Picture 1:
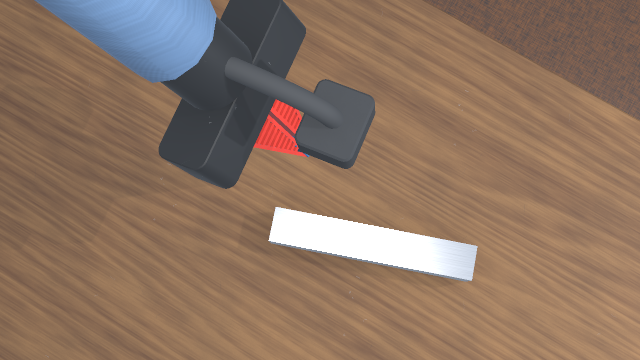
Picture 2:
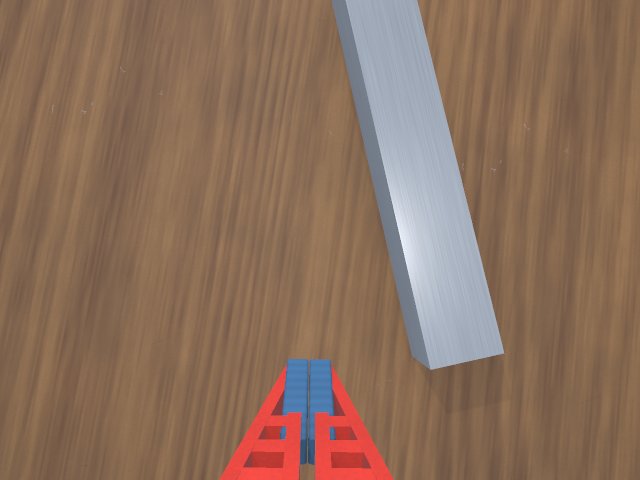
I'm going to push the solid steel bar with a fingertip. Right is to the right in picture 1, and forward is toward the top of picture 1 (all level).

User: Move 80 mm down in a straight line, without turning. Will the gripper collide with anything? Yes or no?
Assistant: No
